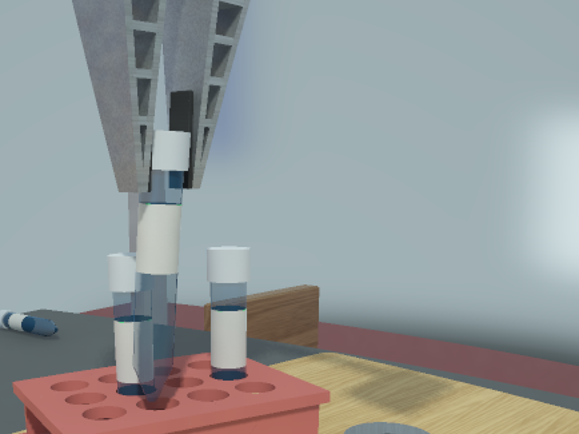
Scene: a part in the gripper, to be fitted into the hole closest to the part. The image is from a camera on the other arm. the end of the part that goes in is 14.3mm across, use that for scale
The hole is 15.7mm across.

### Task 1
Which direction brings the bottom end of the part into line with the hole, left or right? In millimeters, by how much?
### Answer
right, 2 mm
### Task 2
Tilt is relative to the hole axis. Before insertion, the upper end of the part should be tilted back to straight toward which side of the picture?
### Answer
Left
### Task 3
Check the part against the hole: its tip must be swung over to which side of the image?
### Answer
Right
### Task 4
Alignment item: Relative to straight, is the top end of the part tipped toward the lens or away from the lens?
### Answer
The top end is tipped 2° toward the lens.
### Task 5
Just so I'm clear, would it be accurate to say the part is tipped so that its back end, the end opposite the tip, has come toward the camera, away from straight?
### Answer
Yes
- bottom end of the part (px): (151,400)
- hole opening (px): (157,403)
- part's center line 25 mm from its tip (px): (154,331)
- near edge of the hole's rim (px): (158,410)
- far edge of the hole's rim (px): (157,397)
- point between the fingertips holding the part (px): (160,189)
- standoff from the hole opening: 2 mm
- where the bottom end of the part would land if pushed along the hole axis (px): (152,404)
